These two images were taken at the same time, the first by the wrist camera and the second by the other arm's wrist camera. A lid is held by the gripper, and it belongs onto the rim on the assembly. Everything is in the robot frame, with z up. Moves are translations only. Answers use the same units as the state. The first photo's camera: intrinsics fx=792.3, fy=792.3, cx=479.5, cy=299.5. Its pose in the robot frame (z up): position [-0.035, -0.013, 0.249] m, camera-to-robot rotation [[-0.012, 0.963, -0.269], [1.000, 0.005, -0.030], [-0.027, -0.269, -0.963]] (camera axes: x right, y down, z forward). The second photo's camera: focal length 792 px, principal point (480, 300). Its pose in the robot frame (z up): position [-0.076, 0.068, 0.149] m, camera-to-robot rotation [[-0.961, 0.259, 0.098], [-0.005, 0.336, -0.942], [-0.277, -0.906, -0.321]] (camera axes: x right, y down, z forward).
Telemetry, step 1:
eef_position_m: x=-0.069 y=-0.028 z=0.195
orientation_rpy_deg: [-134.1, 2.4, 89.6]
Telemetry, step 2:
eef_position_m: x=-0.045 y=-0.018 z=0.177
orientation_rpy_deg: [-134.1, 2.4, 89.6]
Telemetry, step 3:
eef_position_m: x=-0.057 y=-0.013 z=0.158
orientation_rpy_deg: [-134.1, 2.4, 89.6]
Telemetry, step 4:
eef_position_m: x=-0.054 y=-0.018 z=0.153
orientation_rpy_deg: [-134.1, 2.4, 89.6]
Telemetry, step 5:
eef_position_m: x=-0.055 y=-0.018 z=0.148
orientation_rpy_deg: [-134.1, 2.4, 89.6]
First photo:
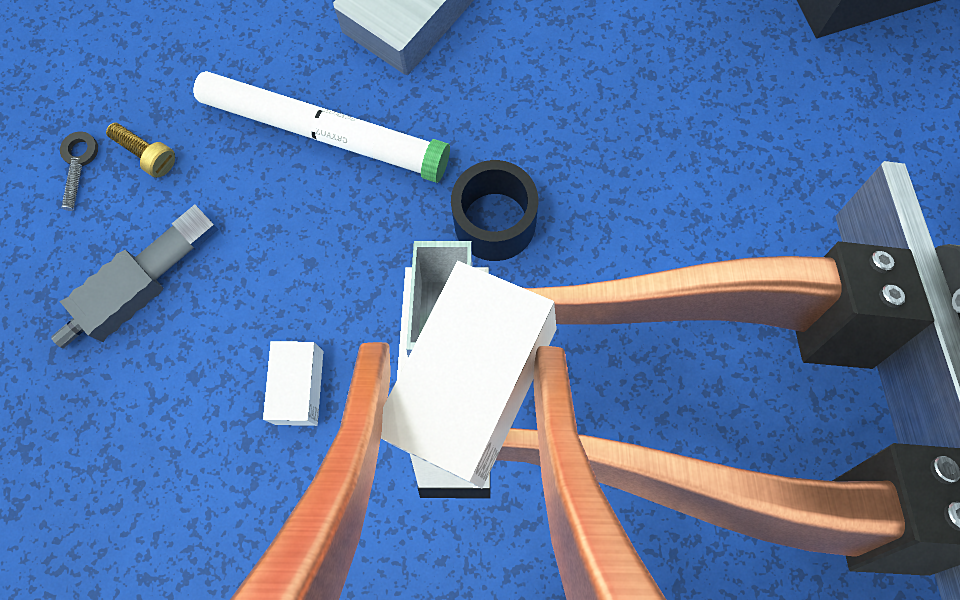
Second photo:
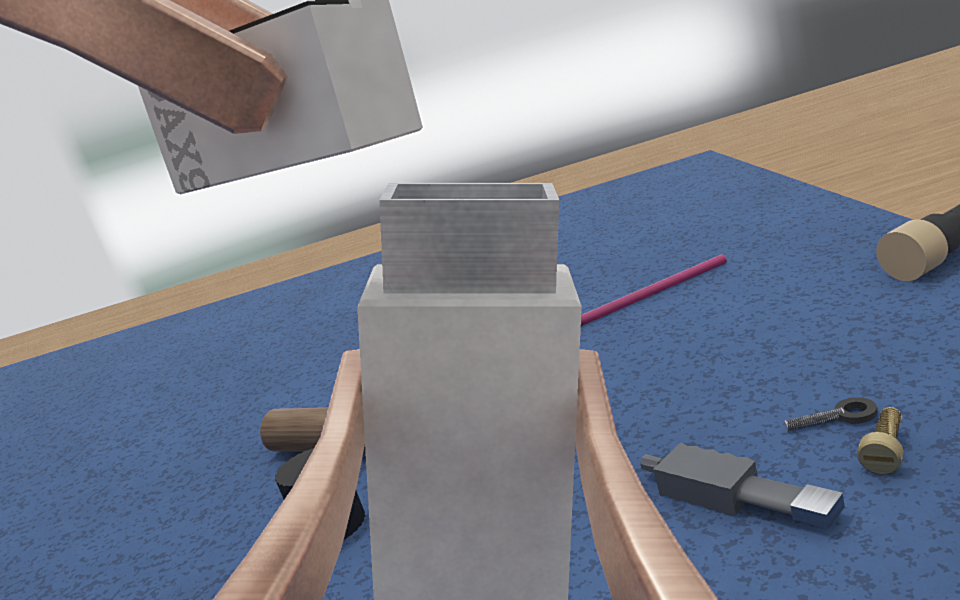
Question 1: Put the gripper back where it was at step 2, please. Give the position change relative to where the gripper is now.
x=0.010 y=0.000 z=0.029
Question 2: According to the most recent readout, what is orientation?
[-134.1, 2.4, 89.6]
